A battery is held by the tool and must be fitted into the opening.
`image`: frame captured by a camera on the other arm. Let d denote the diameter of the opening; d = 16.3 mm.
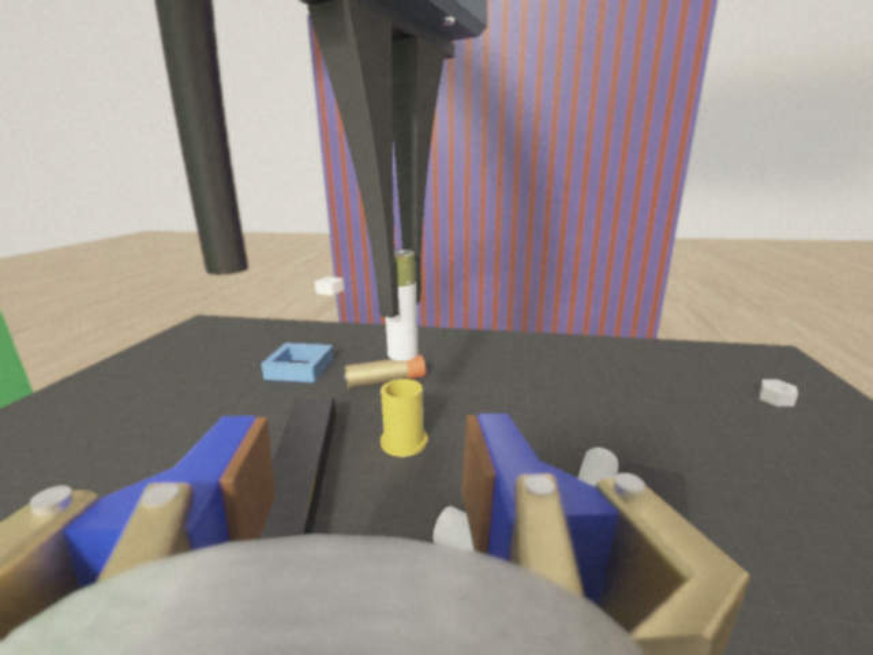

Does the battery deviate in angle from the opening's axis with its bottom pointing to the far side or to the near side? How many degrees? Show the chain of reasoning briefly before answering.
If it were straight, the battery would be seen about 66° from end-on
It's seen about 64° from end-on
Its top leans 66 - 64 = 2° to the near side, so its bottom points to the far side
Answer: 2° to the far side
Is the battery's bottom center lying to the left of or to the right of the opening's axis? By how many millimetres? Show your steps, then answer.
Bottom at [403, 354], opening at [401, 388]
Gap along the axis ≈ 16.9 mm
Pushed straight in, it lands at [404, 385]
Its miss has a component of 3.2 px right
Scale that way ≈ 2.02 px/mm
Offset = 3.2 / 2.02 = 1.6 mm
Answer: 1.6 mm right
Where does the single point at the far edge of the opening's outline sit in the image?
[401, 381]
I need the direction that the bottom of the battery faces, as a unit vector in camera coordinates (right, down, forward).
[0.01, 0.92, 0.40]
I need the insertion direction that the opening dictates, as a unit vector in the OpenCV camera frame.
[0.02, 0.93, 0.36]
